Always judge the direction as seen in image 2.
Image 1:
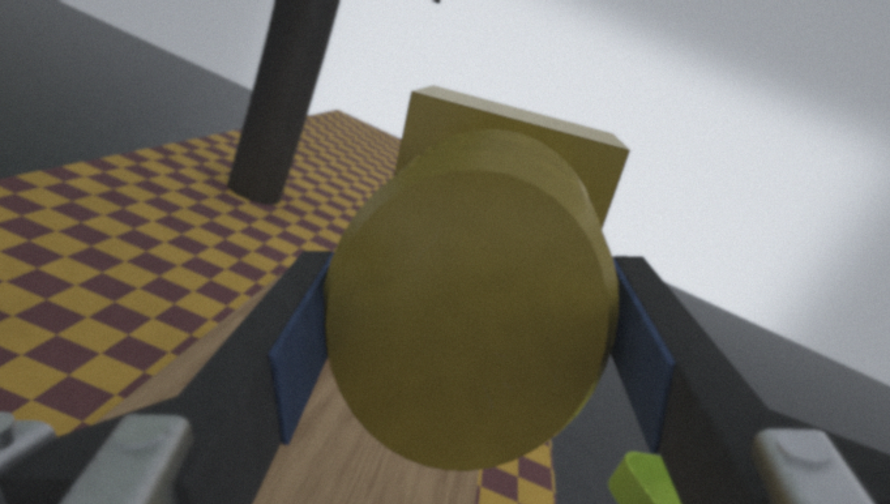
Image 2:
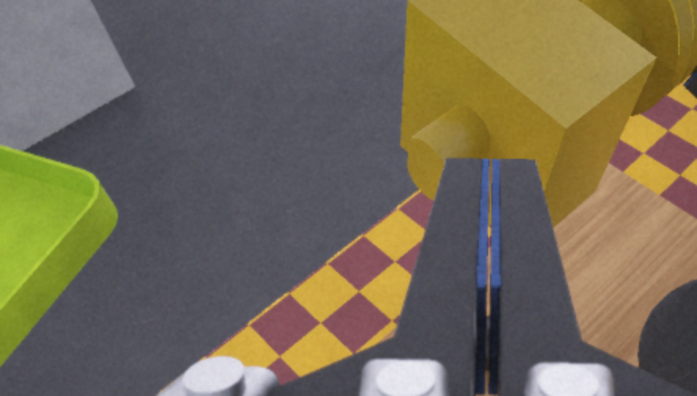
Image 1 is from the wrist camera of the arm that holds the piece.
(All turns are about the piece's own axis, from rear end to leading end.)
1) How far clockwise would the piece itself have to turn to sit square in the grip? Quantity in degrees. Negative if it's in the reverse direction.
13.5

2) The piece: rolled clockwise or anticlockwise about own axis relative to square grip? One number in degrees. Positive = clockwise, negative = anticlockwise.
-13.5
